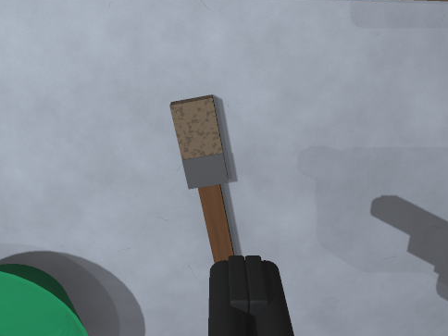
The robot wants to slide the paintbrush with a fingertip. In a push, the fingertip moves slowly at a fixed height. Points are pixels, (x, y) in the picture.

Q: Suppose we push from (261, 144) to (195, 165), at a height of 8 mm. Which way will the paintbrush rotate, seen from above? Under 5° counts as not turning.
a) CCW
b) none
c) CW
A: a

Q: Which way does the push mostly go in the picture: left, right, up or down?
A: left
